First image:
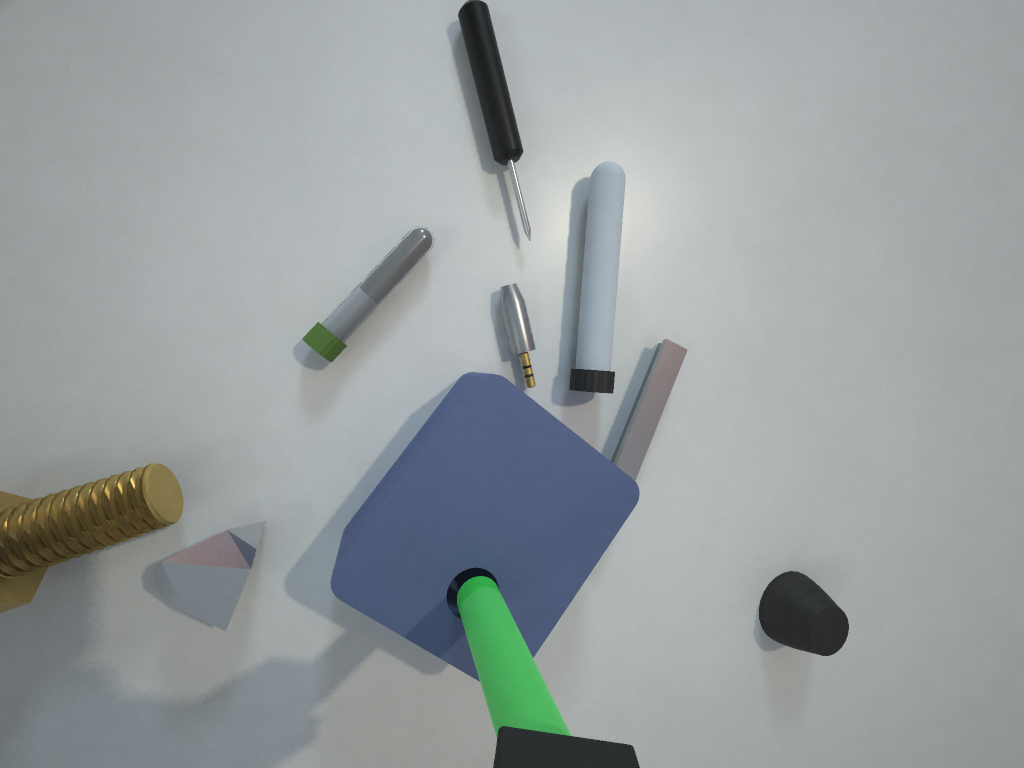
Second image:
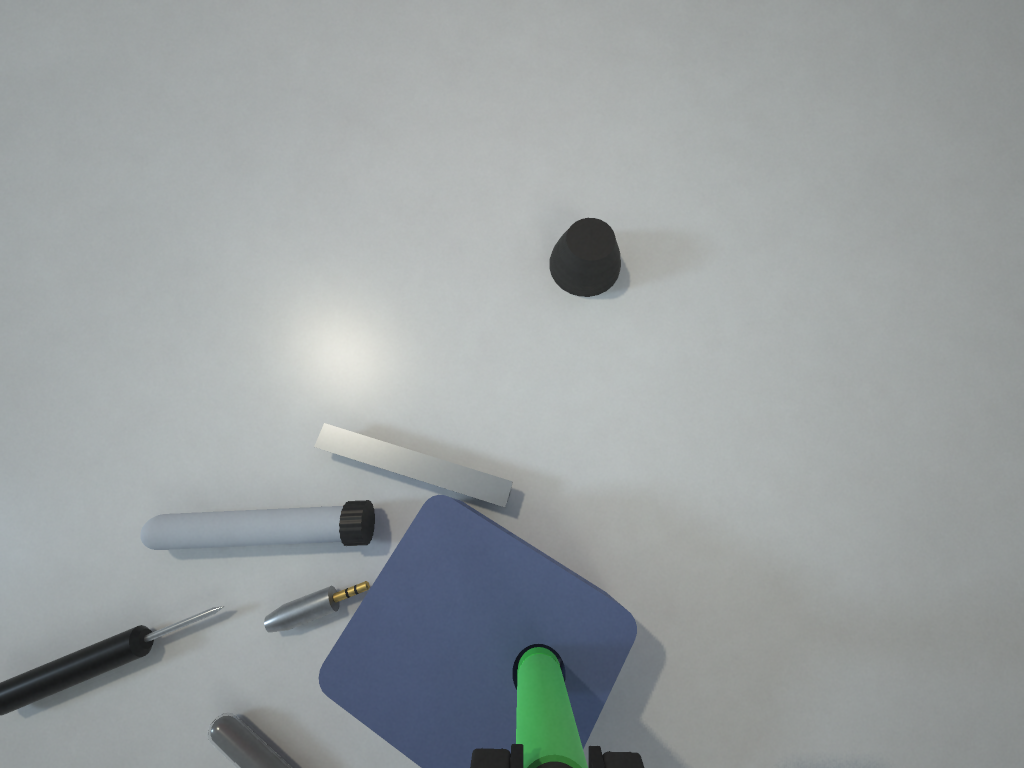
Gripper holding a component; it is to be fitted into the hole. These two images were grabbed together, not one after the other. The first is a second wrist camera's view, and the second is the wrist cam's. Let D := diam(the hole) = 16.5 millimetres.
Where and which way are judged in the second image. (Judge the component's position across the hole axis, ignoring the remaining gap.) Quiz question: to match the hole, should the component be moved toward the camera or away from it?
Away from it
